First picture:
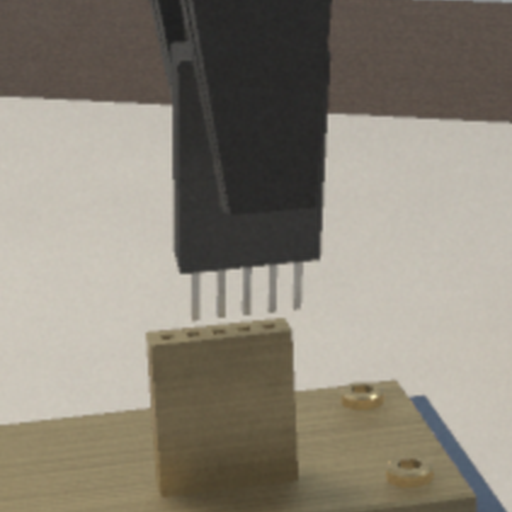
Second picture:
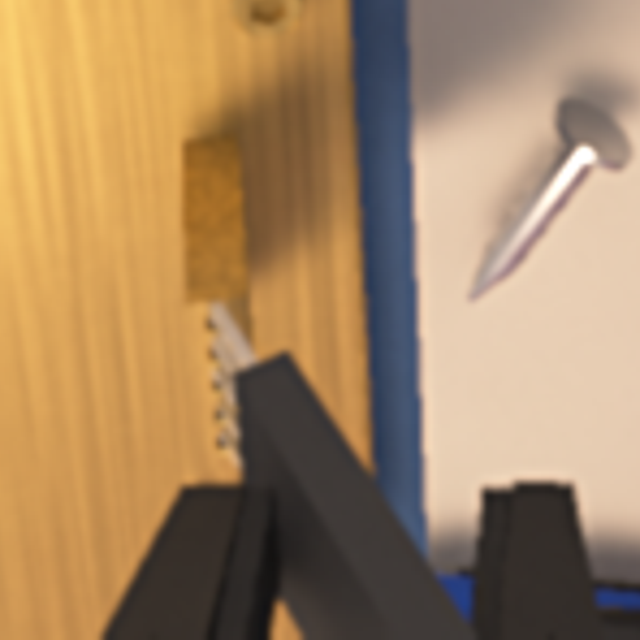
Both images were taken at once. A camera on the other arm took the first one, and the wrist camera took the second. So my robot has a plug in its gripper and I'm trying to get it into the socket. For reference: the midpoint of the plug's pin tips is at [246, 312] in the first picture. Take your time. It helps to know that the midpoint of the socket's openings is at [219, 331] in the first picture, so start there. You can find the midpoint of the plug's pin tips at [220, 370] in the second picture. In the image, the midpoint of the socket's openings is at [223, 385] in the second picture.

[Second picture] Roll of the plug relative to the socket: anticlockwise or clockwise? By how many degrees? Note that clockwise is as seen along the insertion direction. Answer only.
0°

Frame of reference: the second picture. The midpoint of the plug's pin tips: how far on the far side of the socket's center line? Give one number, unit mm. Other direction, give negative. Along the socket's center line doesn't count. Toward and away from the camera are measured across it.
-3

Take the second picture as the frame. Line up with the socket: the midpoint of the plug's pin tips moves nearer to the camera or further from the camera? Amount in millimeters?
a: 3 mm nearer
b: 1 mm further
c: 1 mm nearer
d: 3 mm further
d

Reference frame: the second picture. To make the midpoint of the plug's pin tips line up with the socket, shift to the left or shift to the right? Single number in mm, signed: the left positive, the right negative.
0

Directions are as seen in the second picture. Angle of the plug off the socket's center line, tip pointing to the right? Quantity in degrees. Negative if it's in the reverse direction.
-21

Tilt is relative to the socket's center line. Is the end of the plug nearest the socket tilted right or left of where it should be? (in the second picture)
left
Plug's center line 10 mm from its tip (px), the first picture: [247, 233]
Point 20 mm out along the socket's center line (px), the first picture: [208, 135]
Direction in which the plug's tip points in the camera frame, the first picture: [-0.09, 0.74, 0.67]
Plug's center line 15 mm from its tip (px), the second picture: [320, 534]
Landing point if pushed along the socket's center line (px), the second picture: [219, 352]
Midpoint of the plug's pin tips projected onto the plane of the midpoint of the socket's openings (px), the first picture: [247, 328]
